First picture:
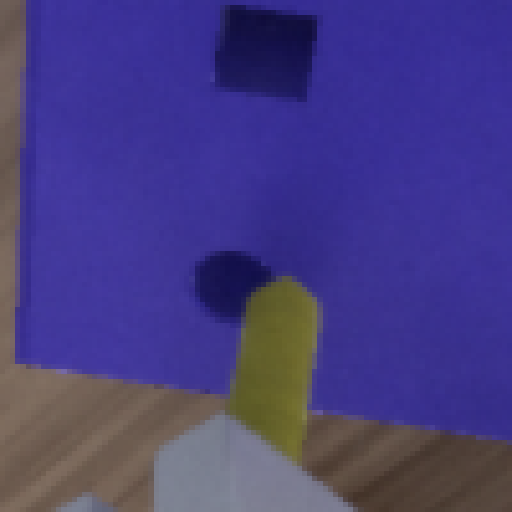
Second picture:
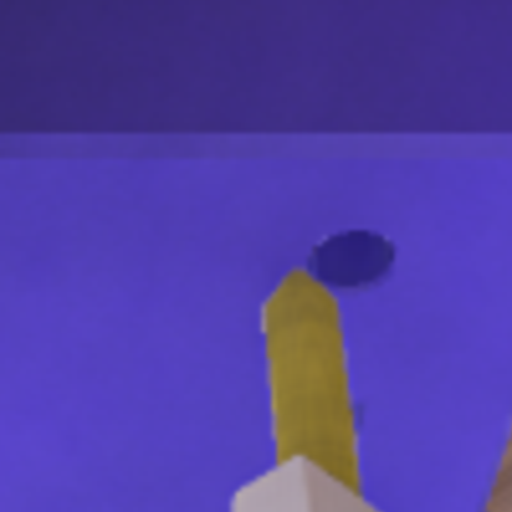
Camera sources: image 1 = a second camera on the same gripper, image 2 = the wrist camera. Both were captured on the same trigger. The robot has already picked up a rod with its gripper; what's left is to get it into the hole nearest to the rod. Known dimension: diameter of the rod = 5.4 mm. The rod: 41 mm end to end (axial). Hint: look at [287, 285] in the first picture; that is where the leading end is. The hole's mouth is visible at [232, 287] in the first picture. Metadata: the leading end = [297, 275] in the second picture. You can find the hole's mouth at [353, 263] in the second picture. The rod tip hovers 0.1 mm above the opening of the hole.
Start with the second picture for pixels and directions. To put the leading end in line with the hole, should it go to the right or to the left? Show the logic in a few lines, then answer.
Leading end at [297, 275], hole at [353, 263]
Gap along the axis ≈ 0.1 mm
Pushed straight in, it lands at [296, 274]
Its miss has a component of 57.2 px to the left
Scale that way ≈ 13.95 px/mm
Offset = 57.2 / 13.95 = 4.1 mm
Final answer: right
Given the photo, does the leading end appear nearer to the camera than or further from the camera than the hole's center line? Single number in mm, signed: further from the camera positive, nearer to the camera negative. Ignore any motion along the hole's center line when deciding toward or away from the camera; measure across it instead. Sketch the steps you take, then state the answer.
The second picture: leading end at [297, 275], hole at [353, 263]
The first picture: leading end at [287, 285], hole at [232, 287]
Let g be the gap along the axis, d the offset away from the second picture's camera, and s the offset to the right in the second picture
s ≈ -4.1 mm
In the second picture it looks 0.3 mm out along the axis: 0.76 g + 0.65 d + 0.01 s = 0.3
In the first picture it looks -0.9 mm out along the axis: 0.62 g - 0.76 d + 0.18 s = -0.9
Solving: g = 0.2 mm, d = 0.3 mm
Final answer: +0.3
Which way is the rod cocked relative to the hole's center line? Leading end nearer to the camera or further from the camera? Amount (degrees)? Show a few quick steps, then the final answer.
If it were straight, the rod would be seen about 50° from end-on
It's seen about 50° from end-on
Its rear end leans 50 - 50 = 0°
Final answer: 0°
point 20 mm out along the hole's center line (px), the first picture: [195, 474]
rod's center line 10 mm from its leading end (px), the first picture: [273, 374]
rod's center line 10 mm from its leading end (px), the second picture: [309, 386]
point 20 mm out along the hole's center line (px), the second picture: [383, 493]
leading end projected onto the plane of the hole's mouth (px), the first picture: [287, 283]
